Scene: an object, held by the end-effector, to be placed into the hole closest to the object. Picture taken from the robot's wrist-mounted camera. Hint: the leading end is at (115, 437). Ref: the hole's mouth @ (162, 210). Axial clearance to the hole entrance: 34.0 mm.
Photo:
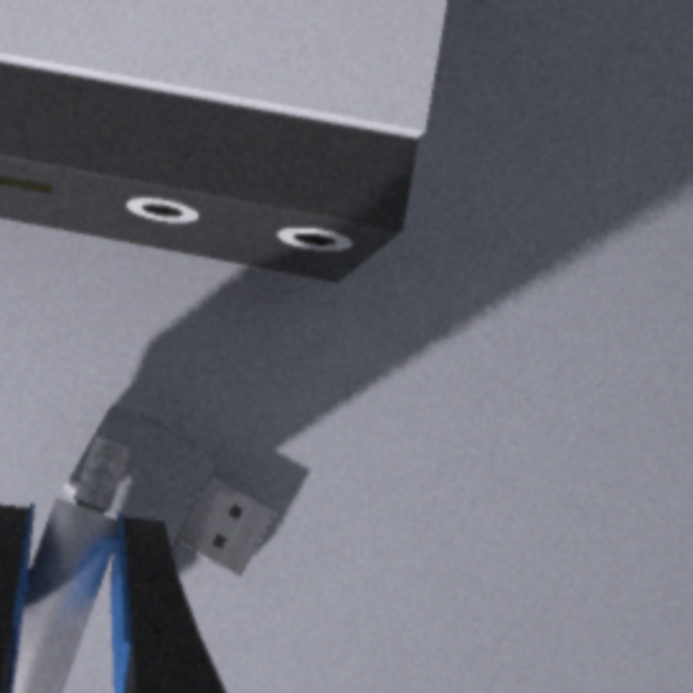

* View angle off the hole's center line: 74 deg
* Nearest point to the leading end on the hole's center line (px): (118, 437)
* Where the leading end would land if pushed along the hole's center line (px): (159, 210)
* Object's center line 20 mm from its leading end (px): (68, 569)
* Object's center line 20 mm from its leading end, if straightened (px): (88, 575)
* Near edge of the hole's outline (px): (163, 204)
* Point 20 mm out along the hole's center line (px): (136, 343)
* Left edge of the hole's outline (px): (141, 206)
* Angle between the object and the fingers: 69 deg
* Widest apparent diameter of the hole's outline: 43 px
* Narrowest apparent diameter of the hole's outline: 12 px
